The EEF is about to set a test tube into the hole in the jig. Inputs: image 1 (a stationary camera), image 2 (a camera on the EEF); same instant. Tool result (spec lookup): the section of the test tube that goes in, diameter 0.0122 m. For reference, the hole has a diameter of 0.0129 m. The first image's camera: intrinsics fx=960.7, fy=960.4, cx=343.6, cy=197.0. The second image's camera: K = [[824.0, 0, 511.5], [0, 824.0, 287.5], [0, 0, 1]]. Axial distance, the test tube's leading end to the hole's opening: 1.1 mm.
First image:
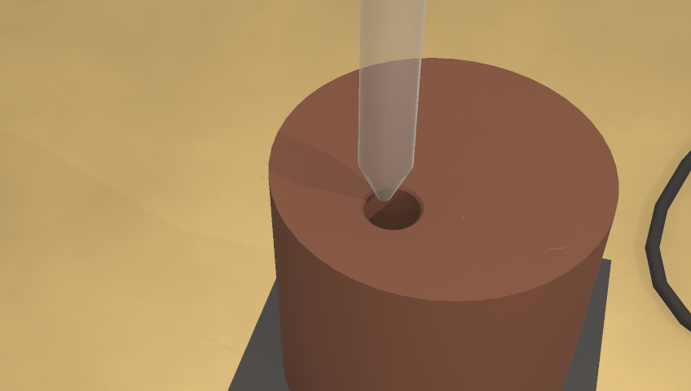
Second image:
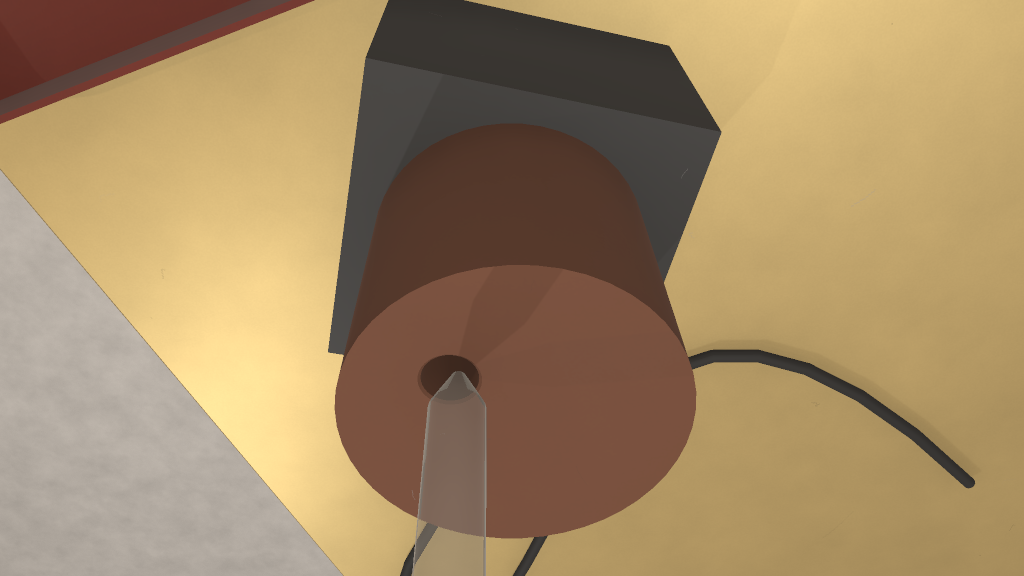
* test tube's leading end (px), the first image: (384, 196)
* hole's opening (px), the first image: (392, 207)
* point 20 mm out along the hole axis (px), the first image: (395, 141)
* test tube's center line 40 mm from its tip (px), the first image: (390, 54)
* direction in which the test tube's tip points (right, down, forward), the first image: [0.00, 0.70, 0.72]
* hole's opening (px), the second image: (449, 380)
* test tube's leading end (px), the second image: (458, 376)
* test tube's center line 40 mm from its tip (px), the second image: (451, 521)
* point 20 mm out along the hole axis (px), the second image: (445, 444)
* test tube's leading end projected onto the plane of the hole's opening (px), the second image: (458, 373)
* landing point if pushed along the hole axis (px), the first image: (384, 200)
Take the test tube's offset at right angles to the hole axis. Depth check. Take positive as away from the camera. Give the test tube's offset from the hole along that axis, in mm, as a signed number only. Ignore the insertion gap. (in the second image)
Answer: -2.1
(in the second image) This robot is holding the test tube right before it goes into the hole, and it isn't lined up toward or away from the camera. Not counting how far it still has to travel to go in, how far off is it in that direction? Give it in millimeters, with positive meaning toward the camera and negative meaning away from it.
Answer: +2.1 mm
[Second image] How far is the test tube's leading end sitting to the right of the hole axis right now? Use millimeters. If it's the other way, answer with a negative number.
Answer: 1.9
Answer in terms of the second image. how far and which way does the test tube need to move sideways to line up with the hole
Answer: 1.9 mm left
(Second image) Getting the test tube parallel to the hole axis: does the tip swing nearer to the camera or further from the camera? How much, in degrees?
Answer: 0°
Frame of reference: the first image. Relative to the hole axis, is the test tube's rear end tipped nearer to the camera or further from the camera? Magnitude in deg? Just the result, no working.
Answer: 0°
